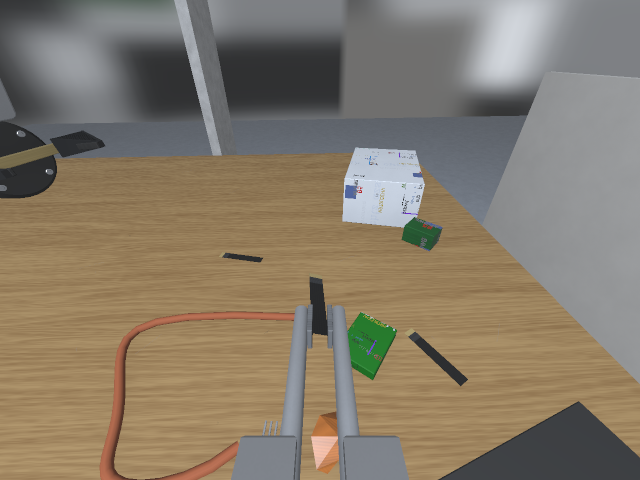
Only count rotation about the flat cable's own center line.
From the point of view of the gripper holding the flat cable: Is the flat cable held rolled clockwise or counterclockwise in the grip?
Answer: clockwise

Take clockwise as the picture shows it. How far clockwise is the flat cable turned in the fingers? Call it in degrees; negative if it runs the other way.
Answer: 16
